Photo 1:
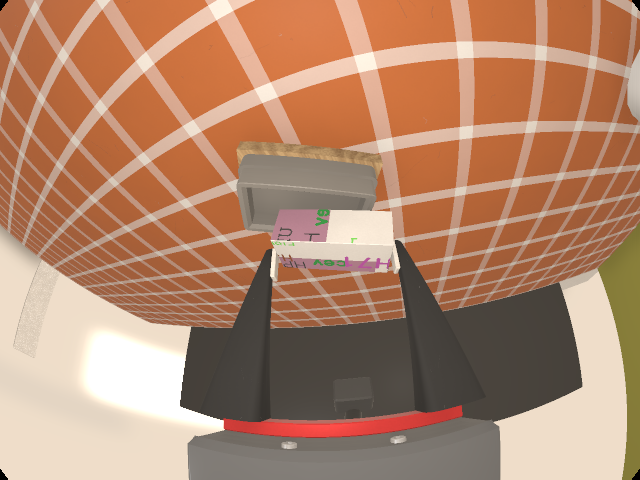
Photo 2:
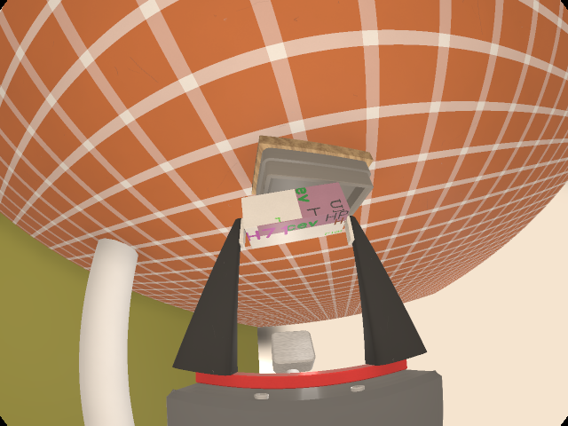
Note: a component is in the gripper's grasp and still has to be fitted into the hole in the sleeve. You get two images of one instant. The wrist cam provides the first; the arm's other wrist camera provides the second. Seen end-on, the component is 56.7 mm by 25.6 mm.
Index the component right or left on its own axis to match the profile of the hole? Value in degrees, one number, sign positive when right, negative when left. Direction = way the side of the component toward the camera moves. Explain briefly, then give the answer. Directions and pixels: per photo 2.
Across its leading end, its midline runs from (245, 210) to (335, 195)
Matched to the hole, that would run from (244, 203) to (332, 201)
So it's rolled about 14° left
Final answer: 14

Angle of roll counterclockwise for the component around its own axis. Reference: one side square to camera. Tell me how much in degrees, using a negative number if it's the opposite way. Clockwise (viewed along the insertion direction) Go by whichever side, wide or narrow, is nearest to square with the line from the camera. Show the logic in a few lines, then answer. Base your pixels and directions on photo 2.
Across its leading end, its midline runs from (245, 210) to (335, 195)
Square to the camera, that would run from (246, 213) to (335, 191)
So it's rolled about 8° clockwise
Final answer: -8

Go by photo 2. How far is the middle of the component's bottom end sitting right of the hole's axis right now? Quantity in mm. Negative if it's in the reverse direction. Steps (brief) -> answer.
Leading end at (291, 202), hole at (316, 200)
Gap along the axis ≈ 4.5 mm
Pushed straight in, it lands at (290, 196)
Its miss has a component of 24.7 px left
Scale that way ≈ 1.57 px/mm
Offset = 24.7 / 1.57 = 15.7 mm
Final answer: -15.7

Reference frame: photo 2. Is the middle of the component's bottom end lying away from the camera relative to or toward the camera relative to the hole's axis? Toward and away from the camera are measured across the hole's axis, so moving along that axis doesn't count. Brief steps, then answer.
Photo 2: leading end at (291, 202), hole at (316, 200)
Photo 1: leading end at (336, 225), hole at (304, 214)
Let g be the gap along the axis, d the offset away from photo 2's camera, and s the offset to the right in photo 2
s ≈ -15.7 mm
In photo 2 it looks -1.7 mm out along the axis: 0.81 g + 0.59 d + 0.04 s = -1.7
In photo 1 it looks 4.6 mm out along the axis: 0.76 g - 0.61 d + 0.23 s = 4.6
Solving: g = 4.4 mm, d = -7.9 mm
Final answer: toward

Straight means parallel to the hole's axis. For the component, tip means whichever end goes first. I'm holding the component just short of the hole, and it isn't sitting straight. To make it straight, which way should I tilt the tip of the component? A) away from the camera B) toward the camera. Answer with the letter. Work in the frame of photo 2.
A

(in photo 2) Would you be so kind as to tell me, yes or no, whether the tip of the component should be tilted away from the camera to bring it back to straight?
Yes

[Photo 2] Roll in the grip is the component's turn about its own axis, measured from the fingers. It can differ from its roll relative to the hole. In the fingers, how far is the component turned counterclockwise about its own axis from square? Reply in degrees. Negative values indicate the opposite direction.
2

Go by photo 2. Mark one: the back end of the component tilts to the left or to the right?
right

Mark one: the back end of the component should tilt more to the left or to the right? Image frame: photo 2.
left
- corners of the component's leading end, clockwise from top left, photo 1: (279, 208), (391, 211), (386, 241), (290, 237)
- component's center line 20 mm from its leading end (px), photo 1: (332, 257)
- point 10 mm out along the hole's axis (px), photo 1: (303, 229)
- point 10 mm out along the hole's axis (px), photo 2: (318, 213)
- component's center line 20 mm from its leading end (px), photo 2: (298, 230)
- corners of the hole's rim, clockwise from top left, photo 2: (273, 180), (366, 190), (347, 215), (266, 210)
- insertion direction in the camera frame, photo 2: [-0.07, -0.82, 0.56]
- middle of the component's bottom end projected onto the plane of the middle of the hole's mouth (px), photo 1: (336, 219)

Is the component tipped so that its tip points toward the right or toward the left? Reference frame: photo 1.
Its tip points toward the right.

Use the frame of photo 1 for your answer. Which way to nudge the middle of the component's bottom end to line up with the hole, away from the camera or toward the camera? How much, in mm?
toward, 3.4 mm

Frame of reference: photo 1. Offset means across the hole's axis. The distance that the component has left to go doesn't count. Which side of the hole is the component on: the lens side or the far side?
the far side
